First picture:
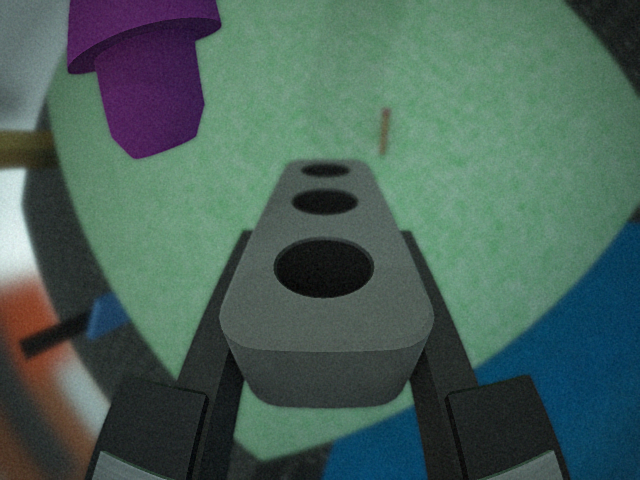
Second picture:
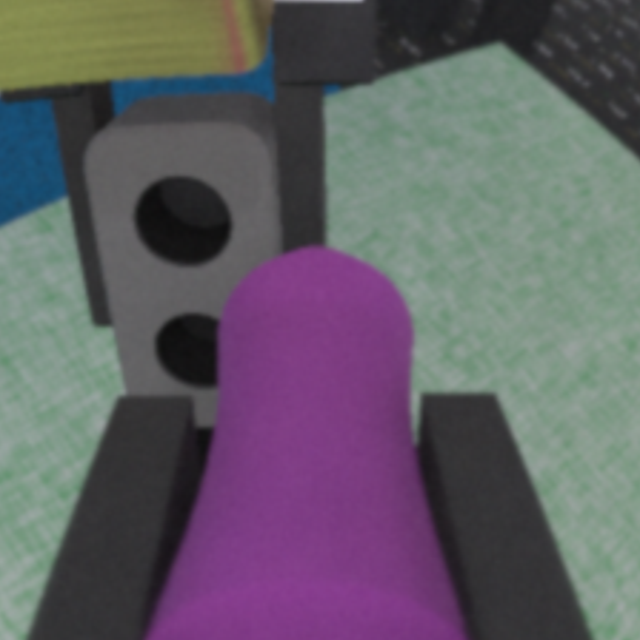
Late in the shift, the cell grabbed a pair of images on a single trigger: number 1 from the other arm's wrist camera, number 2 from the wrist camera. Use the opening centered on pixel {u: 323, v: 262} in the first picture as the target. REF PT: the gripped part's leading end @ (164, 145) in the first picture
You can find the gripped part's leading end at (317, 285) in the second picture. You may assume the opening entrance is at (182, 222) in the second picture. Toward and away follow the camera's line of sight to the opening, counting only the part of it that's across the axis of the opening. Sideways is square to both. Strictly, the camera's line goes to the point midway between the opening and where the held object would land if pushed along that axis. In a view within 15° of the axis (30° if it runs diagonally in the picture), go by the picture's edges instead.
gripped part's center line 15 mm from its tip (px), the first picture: (147, 68)
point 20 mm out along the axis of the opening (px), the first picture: (323, 166)
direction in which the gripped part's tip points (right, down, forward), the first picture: [0.06, 0.81, 0.59]
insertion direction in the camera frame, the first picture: [-0.01, 0.85, 0.53]
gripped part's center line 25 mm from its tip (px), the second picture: (315, 360)
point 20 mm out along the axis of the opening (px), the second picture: (156, 268)
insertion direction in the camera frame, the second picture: [0.10, -0.60, 0.79]
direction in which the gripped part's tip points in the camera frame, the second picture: [0.03, -0.55, 0.84]
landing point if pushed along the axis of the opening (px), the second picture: (327, 223)
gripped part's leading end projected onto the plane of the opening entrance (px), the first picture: (192, 260)

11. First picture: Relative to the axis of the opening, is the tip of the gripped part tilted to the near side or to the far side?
far side

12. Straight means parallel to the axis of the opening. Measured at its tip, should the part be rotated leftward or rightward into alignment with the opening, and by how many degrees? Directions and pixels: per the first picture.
Leftward, 5°

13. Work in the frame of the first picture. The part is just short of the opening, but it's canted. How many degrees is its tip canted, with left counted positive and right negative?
-5°

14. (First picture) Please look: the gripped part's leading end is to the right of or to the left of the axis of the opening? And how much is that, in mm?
left, 27.5 mm

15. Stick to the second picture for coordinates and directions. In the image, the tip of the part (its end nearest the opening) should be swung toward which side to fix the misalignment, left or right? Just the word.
right

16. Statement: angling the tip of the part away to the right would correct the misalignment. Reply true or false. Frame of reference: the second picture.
true

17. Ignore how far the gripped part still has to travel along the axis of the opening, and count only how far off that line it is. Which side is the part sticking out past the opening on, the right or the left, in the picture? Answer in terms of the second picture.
right
